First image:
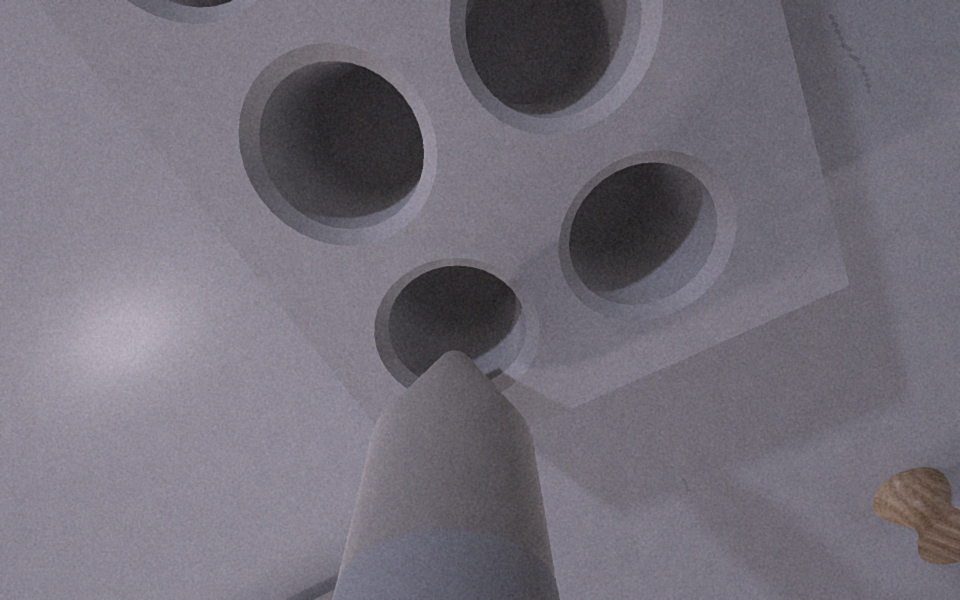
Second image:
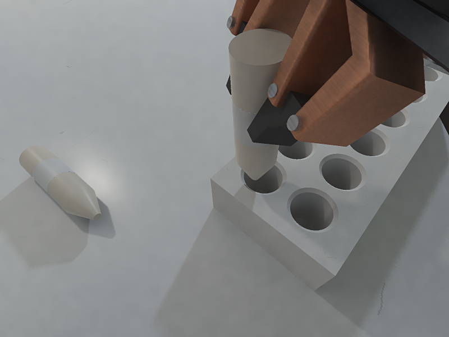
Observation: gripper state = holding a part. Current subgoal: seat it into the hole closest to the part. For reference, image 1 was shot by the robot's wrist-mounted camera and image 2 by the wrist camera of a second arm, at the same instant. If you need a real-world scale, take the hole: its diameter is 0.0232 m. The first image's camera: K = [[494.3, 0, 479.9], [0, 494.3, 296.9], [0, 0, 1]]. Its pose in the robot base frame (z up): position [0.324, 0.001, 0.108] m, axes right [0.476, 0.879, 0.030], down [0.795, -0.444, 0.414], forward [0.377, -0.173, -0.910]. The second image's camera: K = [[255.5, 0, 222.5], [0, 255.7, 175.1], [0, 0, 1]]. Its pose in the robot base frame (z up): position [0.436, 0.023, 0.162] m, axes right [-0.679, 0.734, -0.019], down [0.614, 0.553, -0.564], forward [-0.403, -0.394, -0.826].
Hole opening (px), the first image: (457, 335)
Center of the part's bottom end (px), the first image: (454, 363)
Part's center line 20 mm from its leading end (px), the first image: (451, 452)
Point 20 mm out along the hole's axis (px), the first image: (455, 411)
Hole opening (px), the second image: (263, 174)
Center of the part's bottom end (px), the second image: (255, 176)
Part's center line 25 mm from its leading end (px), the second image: (256, 149)
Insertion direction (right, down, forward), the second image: [0.02, 0.56, 0.83]
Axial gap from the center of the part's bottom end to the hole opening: 0.3 mm
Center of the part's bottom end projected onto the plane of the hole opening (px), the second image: (255, 176)
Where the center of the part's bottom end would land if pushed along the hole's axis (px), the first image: (454, 362)
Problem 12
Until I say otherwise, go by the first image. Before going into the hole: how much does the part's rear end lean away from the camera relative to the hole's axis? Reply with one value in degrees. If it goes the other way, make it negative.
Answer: 4
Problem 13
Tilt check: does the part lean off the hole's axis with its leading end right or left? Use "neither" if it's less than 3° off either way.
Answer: neither
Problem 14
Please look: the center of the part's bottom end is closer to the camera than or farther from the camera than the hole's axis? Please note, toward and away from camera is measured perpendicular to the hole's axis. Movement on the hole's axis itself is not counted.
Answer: Farther
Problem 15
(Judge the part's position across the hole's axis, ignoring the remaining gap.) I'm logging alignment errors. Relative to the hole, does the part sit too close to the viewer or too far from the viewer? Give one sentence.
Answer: It sits too far from the viewer.
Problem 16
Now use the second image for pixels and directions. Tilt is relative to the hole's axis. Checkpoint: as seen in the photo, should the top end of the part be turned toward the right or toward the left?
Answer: right
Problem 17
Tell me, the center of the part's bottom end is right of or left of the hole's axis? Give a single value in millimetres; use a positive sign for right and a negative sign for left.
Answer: -4.7
